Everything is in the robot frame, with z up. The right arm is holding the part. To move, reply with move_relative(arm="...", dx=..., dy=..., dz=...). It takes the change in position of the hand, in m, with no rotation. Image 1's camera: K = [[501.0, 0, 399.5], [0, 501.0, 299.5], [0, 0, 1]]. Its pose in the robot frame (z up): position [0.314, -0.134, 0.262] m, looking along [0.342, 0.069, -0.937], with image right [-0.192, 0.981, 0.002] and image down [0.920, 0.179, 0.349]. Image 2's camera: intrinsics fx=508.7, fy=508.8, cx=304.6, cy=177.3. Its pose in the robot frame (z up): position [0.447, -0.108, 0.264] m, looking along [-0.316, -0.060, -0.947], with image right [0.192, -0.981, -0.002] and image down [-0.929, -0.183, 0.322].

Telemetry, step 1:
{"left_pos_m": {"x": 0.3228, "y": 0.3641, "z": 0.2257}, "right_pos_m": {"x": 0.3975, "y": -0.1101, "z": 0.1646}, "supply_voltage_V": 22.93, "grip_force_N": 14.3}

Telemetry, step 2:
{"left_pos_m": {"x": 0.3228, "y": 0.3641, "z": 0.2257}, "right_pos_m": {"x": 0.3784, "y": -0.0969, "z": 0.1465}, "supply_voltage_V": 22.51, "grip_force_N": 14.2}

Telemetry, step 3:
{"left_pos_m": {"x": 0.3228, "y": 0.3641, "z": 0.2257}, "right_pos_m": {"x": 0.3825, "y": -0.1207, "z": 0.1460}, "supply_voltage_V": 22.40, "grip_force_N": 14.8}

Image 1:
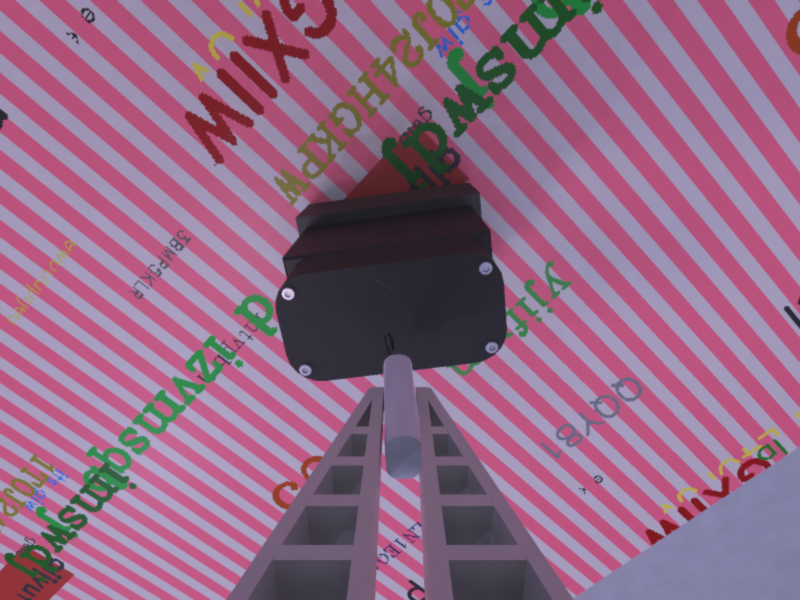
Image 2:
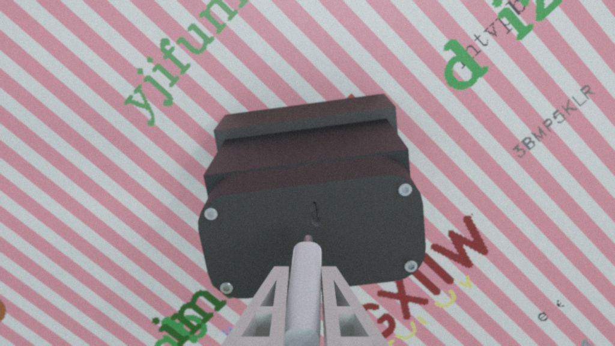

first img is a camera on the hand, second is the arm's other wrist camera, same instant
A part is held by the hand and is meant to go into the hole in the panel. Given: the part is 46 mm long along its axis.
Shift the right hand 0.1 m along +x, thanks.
move_relative(arm="right", dx=0.1000, dy=0.0000, dz=0.0000)
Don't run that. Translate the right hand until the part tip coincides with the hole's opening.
move_relative(arm="right", dx=0.0036, dy=-0.0017, dz=-0.0174)
